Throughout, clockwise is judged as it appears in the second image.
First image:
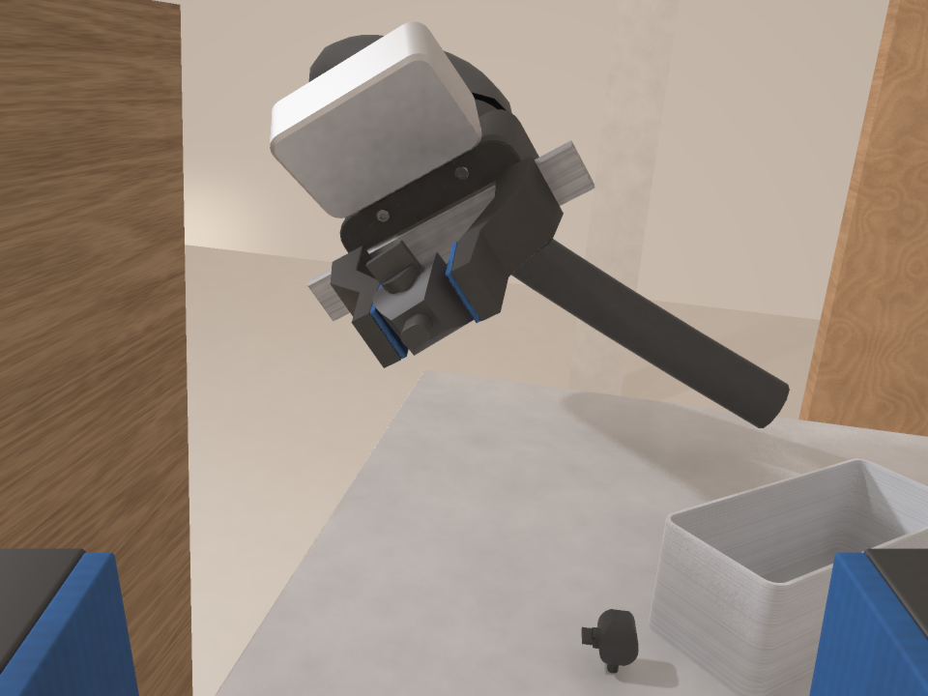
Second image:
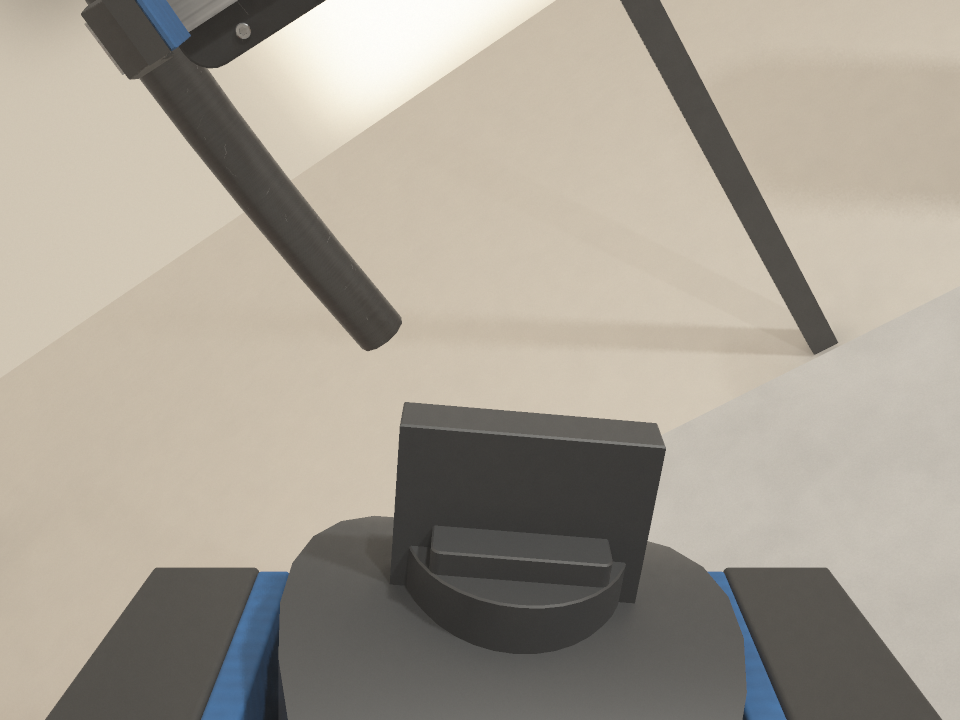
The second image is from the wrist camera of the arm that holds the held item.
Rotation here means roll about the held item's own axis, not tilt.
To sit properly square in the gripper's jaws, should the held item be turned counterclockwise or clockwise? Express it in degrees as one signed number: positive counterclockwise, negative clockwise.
5

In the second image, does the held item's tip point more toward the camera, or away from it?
away
